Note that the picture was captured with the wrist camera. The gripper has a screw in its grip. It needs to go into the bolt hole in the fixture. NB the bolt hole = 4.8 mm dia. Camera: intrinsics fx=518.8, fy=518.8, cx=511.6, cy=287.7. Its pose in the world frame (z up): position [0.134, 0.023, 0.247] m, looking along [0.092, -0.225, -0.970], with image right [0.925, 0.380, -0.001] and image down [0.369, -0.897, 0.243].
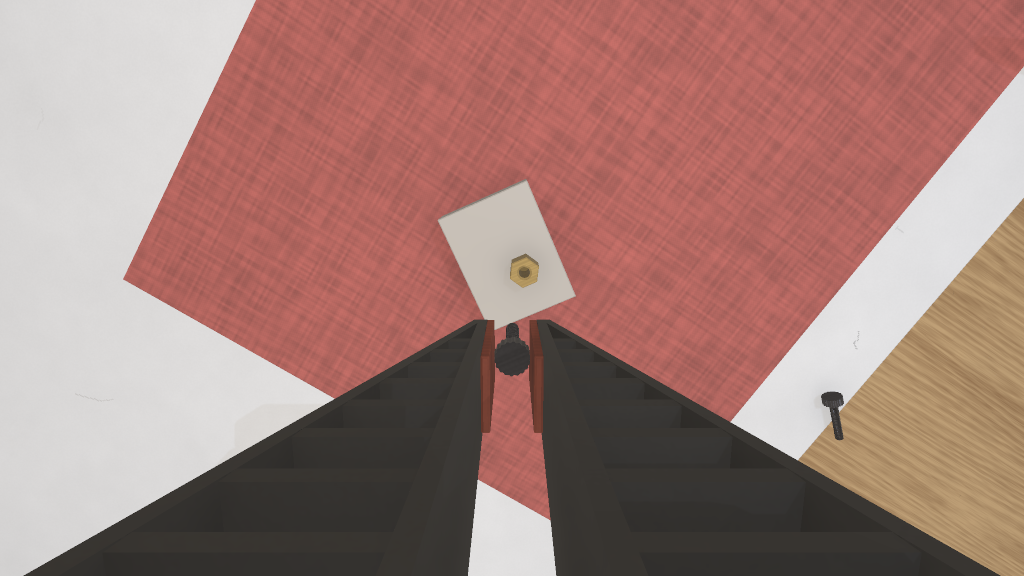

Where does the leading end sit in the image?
(512, 328)
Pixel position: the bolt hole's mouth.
(524, 272)
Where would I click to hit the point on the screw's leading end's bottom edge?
(512, 334)
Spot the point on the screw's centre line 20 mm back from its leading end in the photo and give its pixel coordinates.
(512, 352)
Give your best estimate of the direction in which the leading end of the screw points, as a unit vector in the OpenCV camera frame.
[0.00, -0.24, 0.97]
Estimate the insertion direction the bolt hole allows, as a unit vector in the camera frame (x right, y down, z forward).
[0.00, -0.24, 0.97]
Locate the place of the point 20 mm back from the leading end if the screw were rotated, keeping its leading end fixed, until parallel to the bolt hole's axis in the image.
(512, 352)
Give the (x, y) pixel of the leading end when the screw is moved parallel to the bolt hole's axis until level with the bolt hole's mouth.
(512, 277)
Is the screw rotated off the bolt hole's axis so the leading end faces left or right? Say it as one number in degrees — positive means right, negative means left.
0
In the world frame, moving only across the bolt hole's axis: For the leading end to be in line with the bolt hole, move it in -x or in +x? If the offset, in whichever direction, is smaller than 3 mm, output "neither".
+x
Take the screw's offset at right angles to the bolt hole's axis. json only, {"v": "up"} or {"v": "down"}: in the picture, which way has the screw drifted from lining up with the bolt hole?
{"v": "down"}
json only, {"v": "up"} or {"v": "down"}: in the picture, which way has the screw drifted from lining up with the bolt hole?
{"v": "down"}
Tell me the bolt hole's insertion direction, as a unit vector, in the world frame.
[0.00, 0.00, -1.00]
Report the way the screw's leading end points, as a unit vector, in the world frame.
[0.00, 0.00, -1.00]
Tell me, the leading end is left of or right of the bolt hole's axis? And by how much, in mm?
Left, 5.2 mm
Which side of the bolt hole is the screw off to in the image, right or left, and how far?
Left, 5.2 mm
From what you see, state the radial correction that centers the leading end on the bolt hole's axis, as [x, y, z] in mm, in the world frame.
[4.0, 3.9, 0.0]
